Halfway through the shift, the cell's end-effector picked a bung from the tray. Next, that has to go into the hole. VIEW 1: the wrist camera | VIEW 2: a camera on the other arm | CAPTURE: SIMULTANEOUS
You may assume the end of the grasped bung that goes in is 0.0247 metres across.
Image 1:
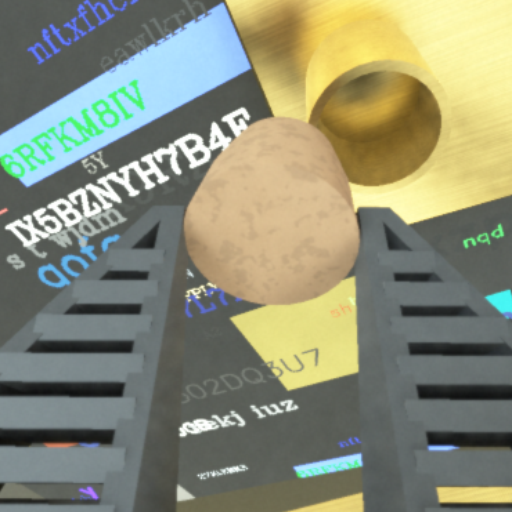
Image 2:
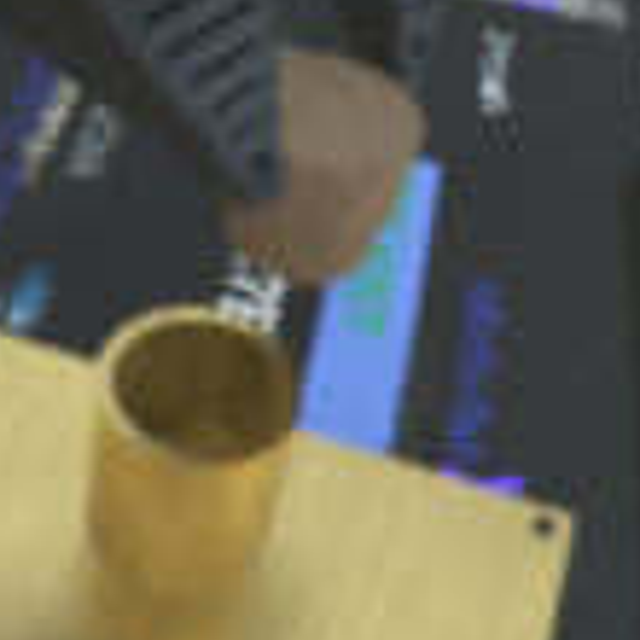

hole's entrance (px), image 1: (378, 133)
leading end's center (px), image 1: (282, 169)
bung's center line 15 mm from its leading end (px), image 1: (274, 214)
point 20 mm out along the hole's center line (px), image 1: (392, 181)
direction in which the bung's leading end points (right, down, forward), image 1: [0.10, -0.63, 0.77]
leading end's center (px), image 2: (297, 236)
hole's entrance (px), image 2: (200, 383)
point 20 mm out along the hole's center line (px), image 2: (216, 283)
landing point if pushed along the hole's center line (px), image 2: (281, 312)
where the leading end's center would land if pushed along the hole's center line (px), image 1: (284, 134)
